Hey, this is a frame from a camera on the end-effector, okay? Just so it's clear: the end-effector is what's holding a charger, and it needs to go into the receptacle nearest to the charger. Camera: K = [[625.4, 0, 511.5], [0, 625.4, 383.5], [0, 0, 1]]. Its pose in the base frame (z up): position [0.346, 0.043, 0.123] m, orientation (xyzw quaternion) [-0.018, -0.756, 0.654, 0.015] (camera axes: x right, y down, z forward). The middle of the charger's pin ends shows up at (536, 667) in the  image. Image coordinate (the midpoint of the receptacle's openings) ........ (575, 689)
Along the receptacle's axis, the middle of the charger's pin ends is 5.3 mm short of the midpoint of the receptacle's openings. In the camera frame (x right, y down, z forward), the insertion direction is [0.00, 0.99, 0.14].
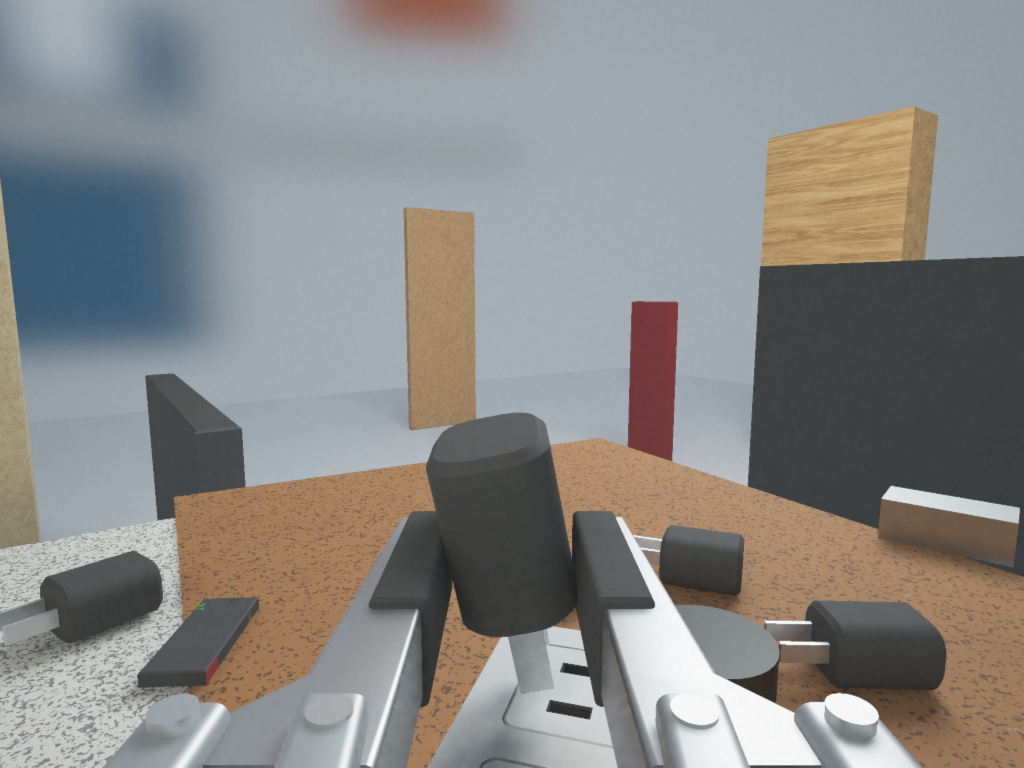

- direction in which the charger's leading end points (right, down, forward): [0.19, 0.96, 0.22]
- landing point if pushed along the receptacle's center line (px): (536, 691)
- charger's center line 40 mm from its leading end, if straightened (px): (537, 467)
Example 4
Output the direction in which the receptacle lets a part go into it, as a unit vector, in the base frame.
[0.00, 0.00, -1.00]
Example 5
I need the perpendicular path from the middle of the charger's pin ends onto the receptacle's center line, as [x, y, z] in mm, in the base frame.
[-7.8, -0.5, 0.0]
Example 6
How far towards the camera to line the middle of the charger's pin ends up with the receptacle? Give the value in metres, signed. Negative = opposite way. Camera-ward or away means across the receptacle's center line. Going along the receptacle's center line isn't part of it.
-0.001
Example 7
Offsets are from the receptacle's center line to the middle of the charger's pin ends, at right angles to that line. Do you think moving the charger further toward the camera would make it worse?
Yes
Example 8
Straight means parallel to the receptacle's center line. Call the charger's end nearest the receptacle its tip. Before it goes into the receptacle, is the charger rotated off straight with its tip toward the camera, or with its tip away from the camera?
It's rotated with its tip away from the camera.
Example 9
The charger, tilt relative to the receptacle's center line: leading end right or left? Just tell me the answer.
right
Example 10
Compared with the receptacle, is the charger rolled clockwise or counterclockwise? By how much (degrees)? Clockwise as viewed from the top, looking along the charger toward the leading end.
counterclockwise, 16 degrees
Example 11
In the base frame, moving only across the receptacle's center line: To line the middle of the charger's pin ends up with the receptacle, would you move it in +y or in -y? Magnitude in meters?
-y, 0.001 m
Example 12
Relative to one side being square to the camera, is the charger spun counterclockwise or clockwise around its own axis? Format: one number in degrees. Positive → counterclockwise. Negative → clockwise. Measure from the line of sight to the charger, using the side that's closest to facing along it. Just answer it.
-5
